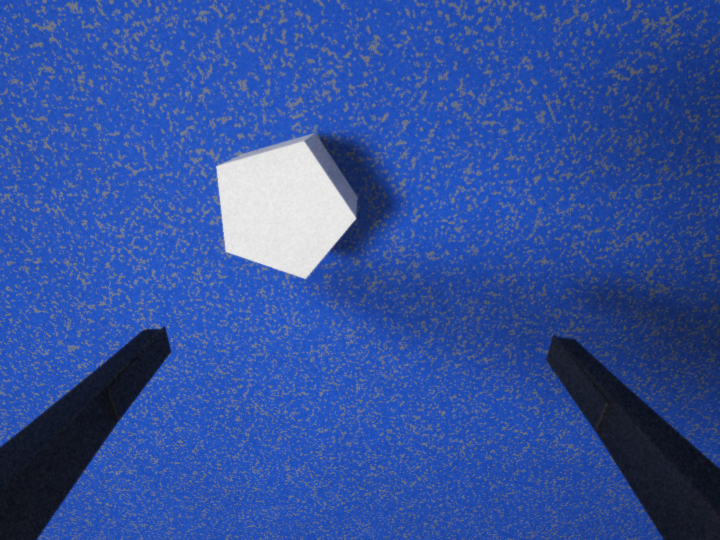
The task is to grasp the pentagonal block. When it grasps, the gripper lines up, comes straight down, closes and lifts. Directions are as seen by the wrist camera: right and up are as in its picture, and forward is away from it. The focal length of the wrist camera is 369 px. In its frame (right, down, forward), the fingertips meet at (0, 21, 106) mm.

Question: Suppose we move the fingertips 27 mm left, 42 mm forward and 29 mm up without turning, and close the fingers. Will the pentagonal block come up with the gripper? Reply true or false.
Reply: false

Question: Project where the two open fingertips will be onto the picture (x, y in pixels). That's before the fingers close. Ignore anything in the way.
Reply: (155, 246) and (427, 252)

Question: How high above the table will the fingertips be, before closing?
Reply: 12 mm
